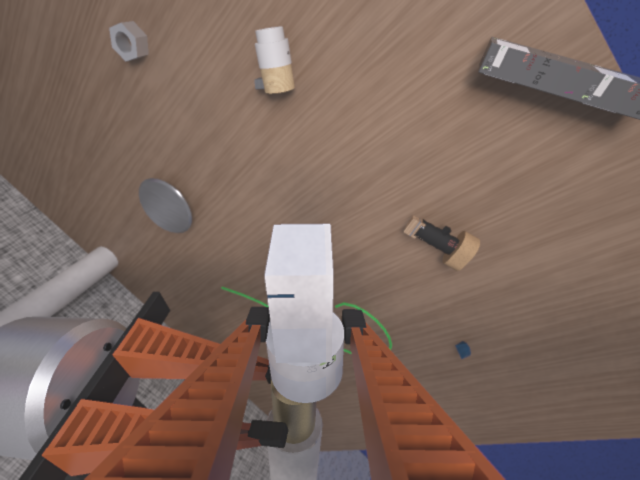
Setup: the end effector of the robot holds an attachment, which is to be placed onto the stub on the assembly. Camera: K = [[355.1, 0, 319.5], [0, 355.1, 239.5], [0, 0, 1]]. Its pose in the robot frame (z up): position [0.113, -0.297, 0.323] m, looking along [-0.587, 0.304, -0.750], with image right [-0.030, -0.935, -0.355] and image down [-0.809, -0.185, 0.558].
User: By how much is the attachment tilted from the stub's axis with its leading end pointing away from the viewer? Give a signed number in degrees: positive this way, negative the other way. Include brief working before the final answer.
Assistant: If it were straight, the attachment would be seen about 33° from end-on
It's seen about 35° from end-on
Its back end leans 35 - 33 = 2° away from the viewer, so its leading end points toward the viewer
=> -2
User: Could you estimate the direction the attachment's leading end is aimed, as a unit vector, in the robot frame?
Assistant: [-1.00, 0.01, 0.02]
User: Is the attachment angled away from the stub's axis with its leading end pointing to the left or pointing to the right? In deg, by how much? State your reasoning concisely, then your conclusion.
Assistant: Leading end at [306, 369]
50 mm back along its center line: [302, 285]
If it were straight, that would be at [310, 289]
The difference has a component of 8.1 px to the left
At about 2.78 px/mm, that's 8.1 / 2.78 = 2.9 mm
Its back end leans asin(2.9 / 50) = 3° that way, so its leading end points to the right
=> right, 3 deg
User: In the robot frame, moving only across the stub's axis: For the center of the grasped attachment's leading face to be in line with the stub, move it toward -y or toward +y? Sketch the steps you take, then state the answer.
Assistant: Move to the right ≈ -5.2 mm, along [-0.08, -0.93, -0.37]
Move away from the viewer ≈ 0.0 mm, along [0.02, 0.37, -0.93]
y: -5.2 × -0.93 + 0.0 × 0.37 = 4.8 mm
=> +y
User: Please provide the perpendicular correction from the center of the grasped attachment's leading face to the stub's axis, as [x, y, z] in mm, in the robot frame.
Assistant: [0.4, 4.8, 1.9]
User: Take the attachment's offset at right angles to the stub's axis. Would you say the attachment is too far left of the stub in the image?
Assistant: No
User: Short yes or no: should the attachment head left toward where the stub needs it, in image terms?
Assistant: Yes
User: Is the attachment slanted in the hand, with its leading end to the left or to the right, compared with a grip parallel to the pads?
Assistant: right
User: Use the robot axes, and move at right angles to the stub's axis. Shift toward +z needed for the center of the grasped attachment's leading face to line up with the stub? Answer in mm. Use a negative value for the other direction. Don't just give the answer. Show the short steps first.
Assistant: Move to the right ≈ -5.2 mm, along [-0.08, -0.93, -0.37]
Move away from the viewer ≈ 0.0 mm, along [0.02, 0.37, -0.93]
z: -5.2 × -0.37 + 0.0 × -0.93 = 1.9 mm
=> 1.9
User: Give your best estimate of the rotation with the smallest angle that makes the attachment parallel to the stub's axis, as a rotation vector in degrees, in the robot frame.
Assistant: [0, -1, -4]
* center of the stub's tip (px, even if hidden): [294, 379]
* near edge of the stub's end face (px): [294, 398]
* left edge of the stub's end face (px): [275, 379]
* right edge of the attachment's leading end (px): [342, 368]
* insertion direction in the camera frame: [-0.05, 0.80, 0.60]
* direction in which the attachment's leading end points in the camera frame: [0.01, 0.82, 0.58]
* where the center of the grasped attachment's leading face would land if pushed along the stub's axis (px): [306, 379]
